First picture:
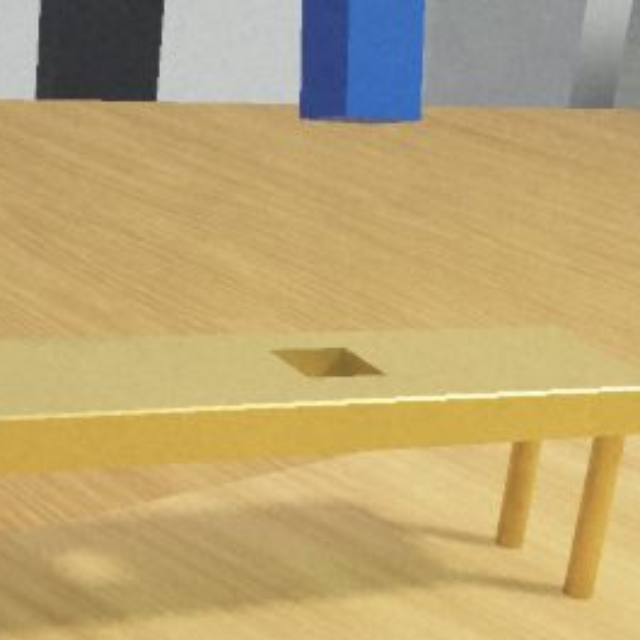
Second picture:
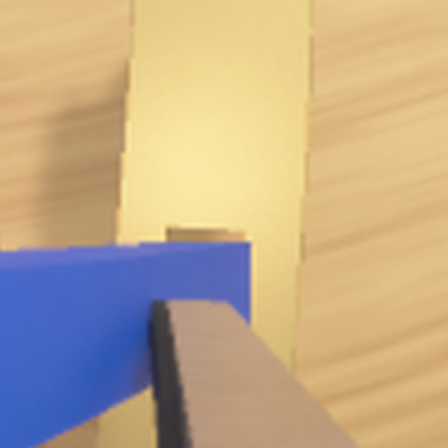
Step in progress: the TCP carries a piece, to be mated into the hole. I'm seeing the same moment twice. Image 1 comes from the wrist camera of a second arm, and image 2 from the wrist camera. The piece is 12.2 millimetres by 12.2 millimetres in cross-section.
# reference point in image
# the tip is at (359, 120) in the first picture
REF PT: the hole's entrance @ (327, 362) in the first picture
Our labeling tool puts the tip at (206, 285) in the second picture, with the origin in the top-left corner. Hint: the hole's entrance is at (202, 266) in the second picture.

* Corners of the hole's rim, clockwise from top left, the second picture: (166, 226), (243, 230), (238, 305), (160, 301)
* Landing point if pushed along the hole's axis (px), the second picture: (204, 265)
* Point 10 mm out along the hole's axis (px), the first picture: (335, 296)
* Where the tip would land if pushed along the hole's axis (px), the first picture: (328, 362)
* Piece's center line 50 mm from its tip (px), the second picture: (76, 320)
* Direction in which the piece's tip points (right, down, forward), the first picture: [-0.03, 0.98, 0.20]
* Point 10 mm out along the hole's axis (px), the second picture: (202, 271)
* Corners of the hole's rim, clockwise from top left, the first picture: (268, 349), (344, 347), (386, 374), (308, 377)
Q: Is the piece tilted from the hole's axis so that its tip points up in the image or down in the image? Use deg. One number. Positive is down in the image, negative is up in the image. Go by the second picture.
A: +2
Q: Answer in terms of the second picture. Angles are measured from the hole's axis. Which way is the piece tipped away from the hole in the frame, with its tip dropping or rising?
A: dropping
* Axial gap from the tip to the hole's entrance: 35.4 mm
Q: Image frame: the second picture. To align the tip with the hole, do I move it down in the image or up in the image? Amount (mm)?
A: Down, 0.1 mm
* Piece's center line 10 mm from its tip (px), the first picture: (361, 45)
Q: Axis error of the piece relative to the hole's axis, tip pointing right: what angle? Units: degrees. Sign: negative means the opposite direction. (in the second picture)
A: +14
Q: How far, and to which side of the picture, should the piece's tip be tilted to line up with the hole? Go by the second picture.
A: 14° to the left
